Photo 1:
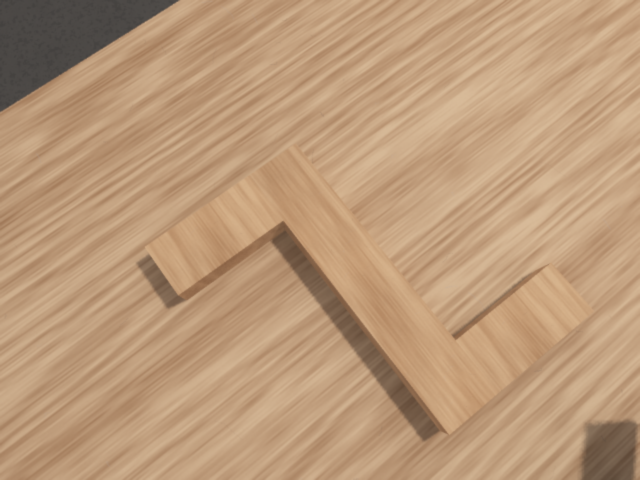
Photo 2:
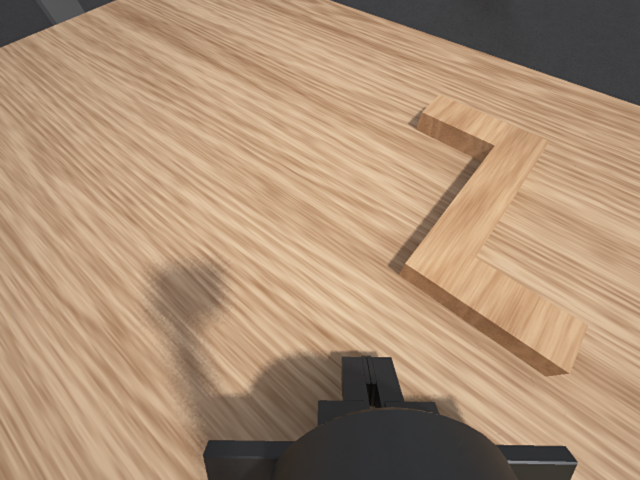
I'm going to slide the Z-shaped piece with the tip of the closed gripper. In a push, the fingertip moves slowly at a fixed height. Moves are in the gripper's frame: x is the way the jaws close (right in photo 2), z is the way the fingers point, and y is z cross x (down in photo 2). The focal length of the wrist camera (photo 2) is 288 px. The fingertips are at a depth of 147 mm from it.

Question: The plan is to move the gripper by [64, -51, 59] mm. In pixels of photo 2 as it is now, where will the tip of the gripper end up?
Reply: [458, 234]

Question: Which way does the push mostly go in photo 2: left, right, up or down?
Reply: up

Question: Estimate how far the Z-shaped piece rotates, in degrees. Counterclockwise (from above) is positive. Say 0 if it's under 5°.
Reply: 0

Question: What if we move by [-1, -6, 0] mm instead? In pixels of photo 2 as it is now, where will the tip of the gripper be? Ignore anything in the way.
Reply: [364, 356]

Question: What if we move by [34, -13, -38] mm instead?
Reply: [474, 418]

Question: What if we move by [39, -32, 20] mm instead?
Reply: [436, 292]

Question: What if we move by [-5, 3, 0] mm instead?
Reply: [356, 370]
